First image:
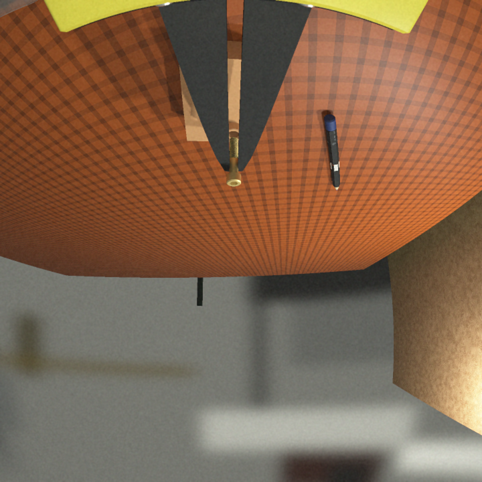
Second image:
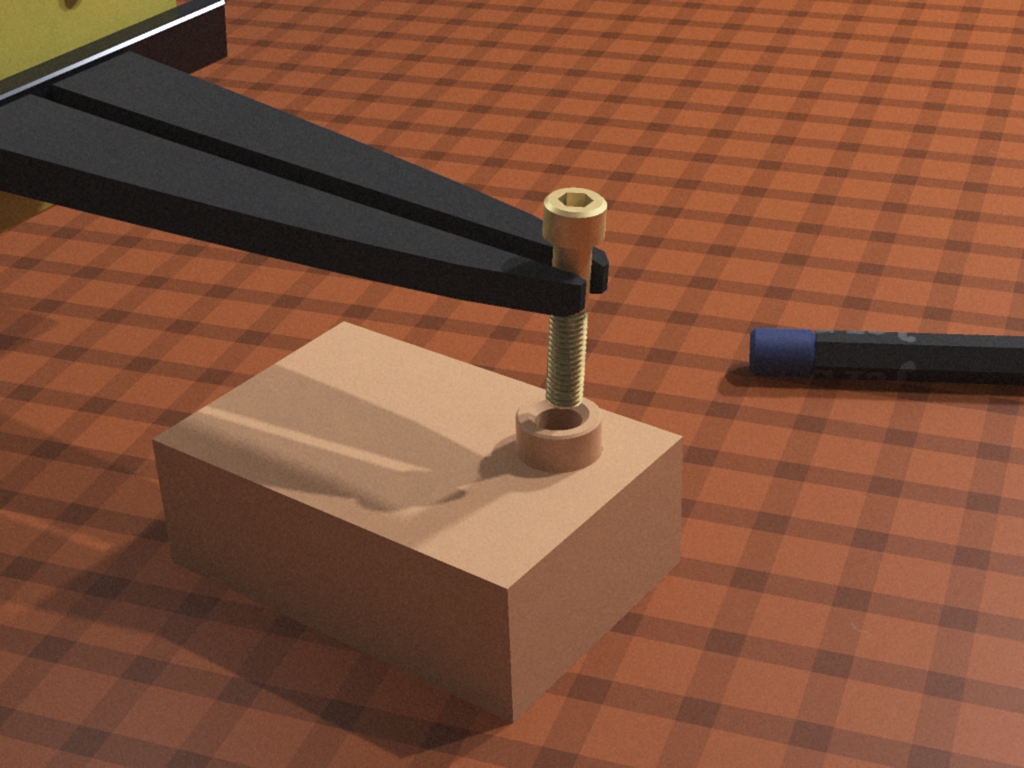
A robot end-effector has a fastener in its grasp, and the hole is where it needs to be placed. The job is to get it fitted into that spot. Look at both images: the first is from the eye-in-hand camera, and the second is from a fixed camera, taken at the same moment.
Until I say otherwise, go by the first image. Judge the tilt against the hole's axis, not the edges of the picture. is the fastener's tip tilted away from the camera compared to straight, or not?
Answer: no
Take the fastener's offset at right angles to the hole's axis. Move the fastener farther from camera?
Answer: No
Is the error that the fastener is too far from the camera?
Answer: Yes
